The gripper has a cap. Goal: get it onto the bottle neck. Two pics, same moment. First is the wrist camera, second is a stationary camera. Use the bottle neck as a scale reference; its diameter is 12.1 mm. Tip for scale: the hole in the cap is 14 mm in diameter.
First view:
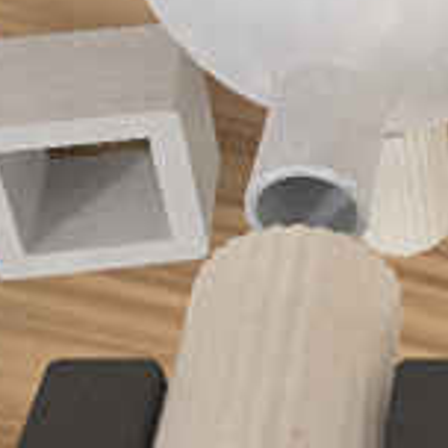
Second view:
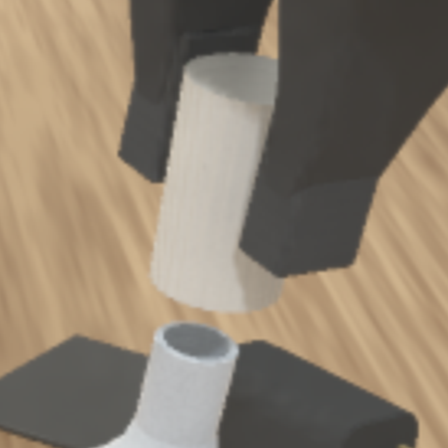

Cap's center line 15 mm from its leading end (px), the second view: [234, 183]
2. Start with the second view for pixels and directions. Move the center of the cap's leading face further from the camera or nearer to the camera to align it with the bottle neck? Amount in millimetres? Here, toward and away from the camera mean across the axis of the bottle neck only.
1.4 mm nearer
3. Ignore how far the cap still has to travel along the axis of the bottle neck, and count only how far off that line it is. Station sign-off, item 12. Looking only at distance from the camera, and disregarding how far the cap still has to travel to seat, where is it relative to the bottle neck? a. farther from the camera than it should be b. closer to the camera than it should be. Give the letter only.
a
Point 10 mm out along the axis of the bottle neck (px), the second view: [212, 278]
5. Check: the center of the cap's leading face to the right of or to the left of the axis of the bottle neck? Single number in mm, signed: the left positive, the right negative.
-0.5
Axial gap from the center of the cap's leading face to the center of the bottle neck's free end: 8.8 mm
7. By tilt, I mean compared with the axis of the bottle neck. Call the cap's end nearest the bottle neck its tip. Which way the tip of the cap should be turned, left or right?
It should be turned to the left.
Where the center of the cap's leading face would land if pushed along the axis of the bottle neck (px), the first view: [315, 222]
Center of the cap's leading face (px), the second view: [215, 282]
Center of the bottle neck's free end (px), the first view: [306, 212]
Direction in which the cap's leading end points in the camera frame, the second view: [-0.08, 0.81, 0.58]
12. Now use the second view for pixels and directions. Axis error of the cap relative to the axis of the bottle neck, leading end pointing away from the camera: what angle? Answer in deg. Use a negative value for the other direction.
-1
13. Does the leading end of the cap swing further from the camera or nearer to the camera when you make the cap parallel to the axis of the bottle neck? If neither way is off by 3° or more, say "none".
none
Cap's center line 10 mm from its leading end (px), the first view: [282, 394]
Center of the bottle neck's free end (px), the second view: [197, 341]
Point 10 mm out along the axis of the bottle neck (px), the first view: [286, 299]
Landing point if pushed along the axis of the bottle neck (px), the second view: [201, 337]
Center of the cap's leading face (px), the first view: [298, 298]
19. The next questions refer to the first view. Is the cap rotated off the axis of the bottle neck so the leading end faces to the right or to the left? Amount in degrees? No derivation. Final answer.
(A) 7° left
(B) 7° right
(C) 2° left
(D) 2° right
C
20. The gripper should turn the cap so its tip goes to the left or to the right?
So the tip goes to the right.
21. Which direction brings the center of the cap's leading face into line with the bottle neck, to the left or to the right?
Left
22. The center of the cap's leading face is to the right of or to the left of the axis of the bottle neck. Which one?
Right
